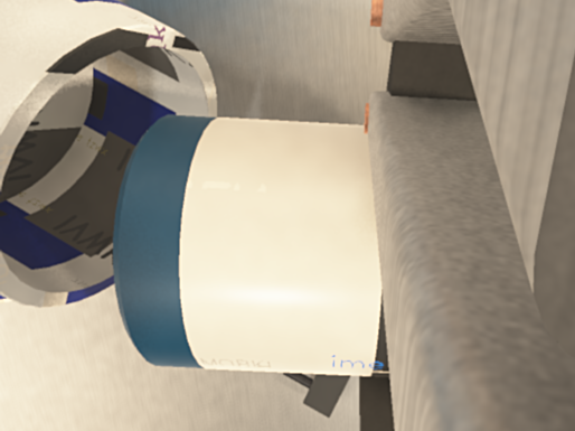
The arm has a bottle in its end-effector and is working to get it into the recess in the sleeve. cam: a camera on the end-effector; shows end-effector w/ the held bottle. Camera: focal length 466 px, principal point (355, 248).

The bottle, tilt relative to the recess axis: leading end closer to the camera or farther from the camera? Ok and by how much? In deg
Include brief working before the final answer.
If it were straight, the bottle would be seen about 65° from end-on
It's seen about 69° from end-on
Its back end leans 69 - 65 = 4° farther from the camera, so its leading end points closer to the camera
Final answer: closer, 4°
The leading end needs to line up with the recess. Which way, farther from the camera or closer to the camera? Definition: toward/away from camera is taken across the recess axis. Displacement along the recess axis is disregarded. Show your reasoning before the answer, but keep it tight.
Leading end at (170, 240), recess at (125, 177)
Gap along the axis ≈ 17.7 mm
Pushed straight in, it lands at (113, 207)
Its miss has a component of 7.0 px farther from the camera
Scale that way ≈ 2.31 px/mm
Offset = 7.0 / 2.31 = 3.0 mm
Final answer: closer
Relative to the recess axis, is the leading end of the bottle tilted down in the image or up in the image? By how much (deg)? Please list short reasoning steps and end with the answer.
Leading end at (170, 240)
50 mm back along its center line: (365, 250)
If it were straight, that would be at (339, 338)
The difference has a component of 89.8 px up in the image
At about 3.99 px/mm, that's 89.8 / 3.99 = 22.5 mm
Its back end leans asin(22.5 / 50) = 27° that way, so its leading end points down in the image
Final answer: down, 27°
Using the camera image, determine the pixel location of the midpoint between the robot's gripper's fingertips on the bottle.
(396, 241)
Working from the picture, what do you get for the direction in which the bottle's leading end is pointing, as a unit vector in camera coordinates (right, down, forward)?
[-1.00, -0.05, -0.02]
